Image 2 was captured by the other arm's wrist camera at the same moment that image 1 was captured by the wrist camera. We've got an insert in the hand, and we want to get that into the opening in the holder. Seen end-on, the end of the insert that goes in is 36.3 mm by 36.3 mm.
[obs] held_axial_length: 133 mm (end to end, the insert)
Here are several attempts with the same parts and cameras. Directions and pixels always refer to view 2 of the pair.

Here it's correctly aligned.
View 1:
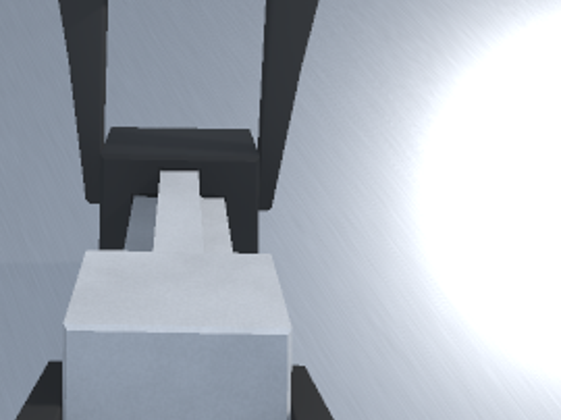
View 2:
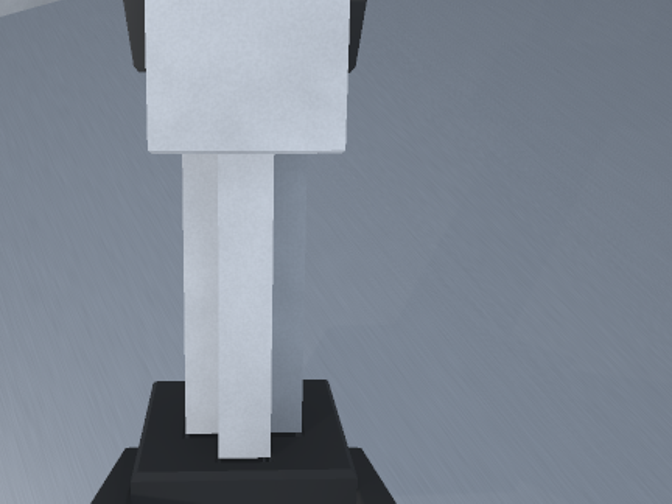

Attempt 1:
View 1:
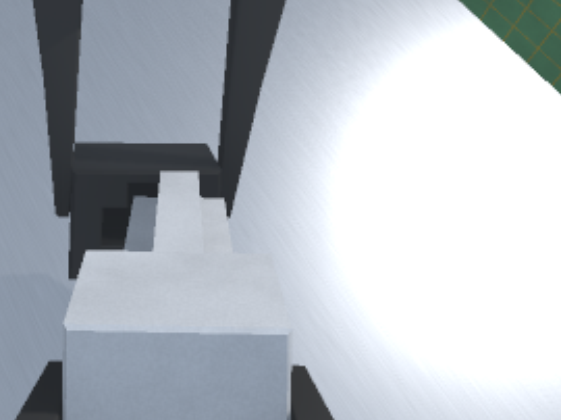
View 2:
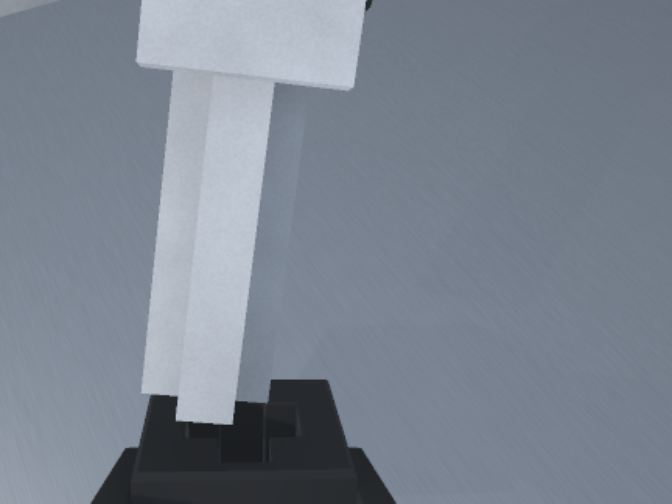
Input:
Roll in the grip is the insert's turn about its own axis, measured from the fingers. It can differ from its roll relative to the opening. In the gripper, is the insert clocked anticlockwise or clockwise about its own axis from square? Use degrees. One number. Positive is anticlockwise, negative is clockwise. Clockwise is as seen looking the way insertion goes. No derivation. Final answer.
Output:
0
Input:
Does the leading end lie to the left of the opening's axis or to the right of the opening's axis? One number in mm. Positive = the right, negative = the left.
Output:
-11.8
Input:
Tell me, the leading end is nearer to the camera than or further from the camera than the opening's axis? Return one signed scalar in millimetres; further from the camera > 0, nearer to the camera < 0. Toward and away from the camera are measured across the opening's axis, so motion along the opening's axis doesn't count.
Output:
-12.0
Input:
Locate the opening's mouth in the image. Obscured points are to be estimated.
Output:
(243, 418)
